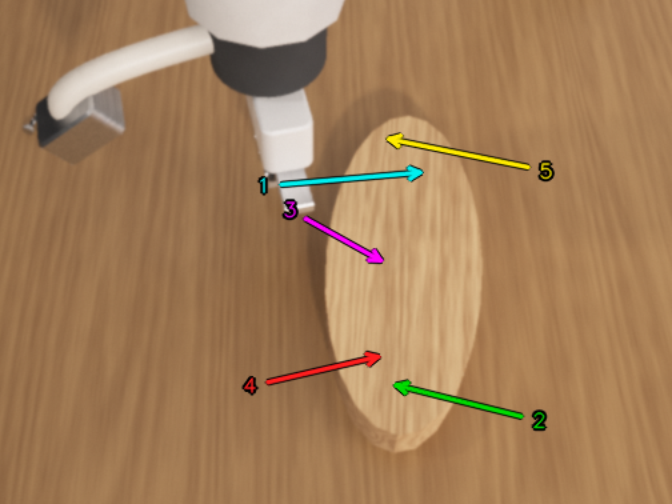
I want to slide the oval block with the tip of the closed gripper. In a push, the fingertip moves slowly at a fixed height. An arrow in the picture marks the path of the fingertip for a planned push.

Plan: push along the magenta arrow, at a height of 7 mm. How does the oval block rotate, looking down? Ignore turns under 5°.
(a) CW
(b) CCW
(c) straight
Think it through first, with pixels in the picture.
The push goes from [305, 218] to [380, 260].
In the picture, it goes mostly right.
The center of mass is at [402, 268]. Projected to the push's height, it's at [401, 273].
The push's line passes through the center of mass.
Pushing right, through the center of mass, slides it with almost no turn.
Answer: c
